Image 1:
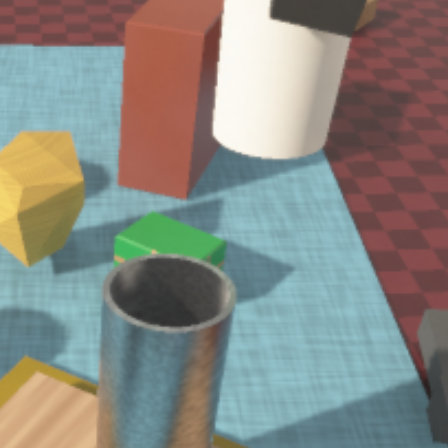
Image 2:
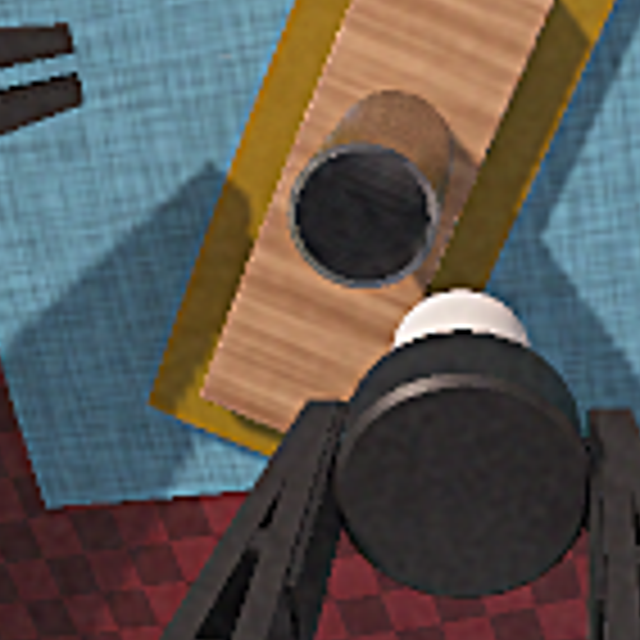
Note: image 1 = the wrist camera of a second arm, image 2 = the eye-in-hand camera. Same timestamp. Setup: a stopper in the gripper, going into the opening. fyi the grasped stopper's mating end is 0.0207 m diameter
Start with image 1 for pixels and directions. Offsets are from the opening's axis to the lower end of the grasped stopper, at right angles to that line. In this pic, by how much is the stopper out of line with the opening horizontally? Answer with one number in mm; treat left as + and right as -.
-13.6 mm
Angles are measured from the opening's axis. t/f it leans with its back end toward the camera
false
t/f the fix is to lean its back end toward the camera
true
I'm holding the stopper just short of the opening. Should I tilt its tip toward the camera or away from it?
Away from the camera.
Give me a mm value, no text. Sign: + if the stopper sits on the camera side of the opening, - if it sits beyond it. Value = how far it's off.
-17.0
